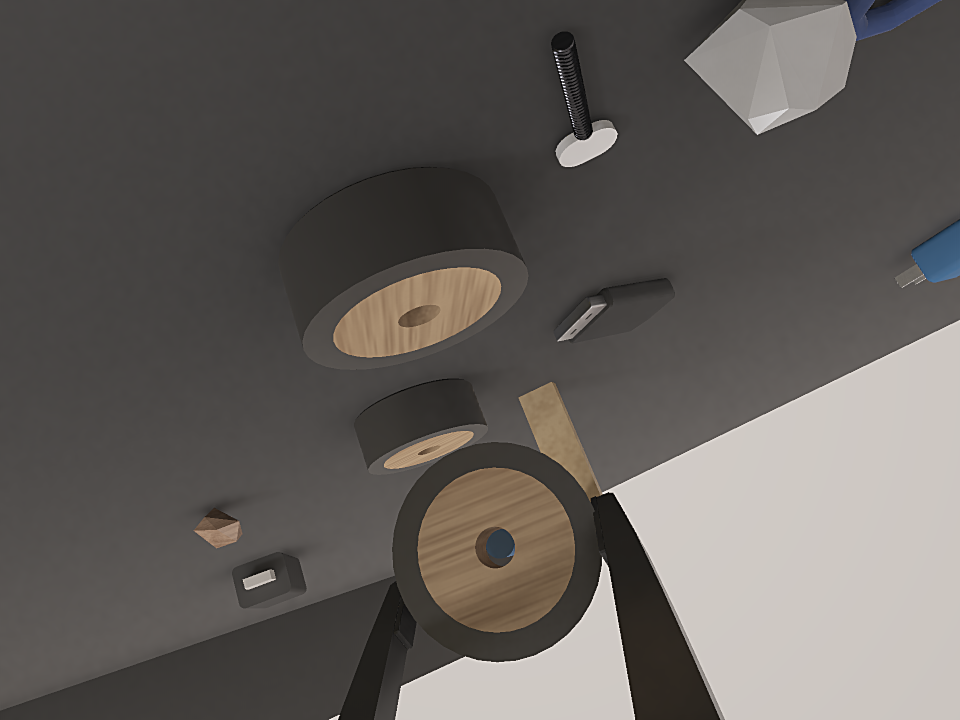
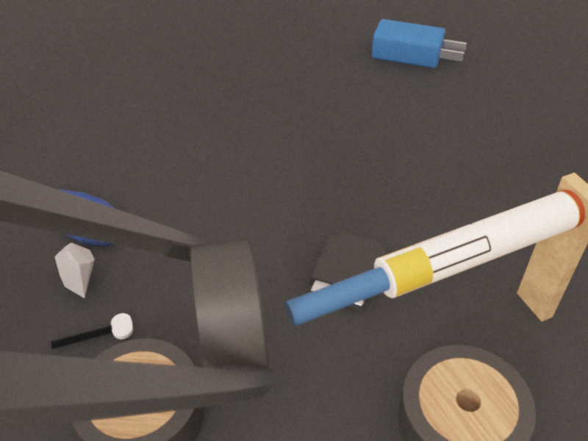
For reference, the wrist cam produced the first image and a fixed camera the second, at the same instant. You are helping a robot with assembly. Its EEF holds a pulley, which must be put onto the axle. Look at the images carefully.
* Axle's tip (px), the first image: (499, 542)
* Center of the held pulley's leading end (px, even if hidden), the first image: (503, 547)
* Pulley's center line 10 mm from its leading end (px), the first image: (499, 547)
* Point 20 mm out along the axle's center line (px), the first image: (473, 547)
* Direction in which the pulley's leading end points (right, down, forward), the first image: [0.14, 0.27, 0.95]
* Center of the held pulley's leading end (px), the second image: (259, 310)
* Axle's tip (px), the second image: (289, 314)
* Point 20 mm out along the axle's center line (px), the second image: (235, 334)
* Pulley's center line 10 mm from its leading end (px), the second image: (230, 315)
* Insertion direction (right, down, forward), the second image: [0.91, -0.30, 0.27]
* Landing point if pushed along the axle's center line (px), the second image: (284, 301)
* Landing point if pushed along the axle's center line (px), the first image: (515, 544)

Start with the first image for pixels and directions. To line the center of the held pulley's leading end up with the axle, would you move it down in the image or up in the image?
Up

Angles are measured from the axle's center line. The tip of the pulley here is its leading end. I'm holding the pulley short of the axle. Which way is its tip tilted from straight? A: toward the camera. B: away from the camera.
B

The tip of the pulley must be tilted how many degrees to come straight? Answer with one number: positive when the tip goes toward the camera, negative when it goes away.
+14°

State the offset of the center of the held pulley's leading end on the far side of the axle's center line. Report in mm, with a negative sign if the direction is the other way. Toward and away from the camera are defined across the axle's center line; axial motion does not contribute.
-4

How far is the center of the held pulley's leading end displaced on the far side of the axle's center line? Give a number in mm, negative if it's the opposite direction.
-4

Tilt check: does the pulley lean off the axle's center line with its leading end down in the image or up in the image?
Down

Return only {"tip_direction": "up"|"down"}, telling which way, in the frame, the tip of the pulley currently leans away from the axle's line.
{"tip_direction": "down"}

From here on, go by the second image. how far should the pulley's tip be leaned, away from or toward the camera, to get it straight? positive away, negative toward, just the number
+8°

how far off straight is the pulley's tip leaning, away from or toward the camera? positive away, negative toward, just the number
-8°
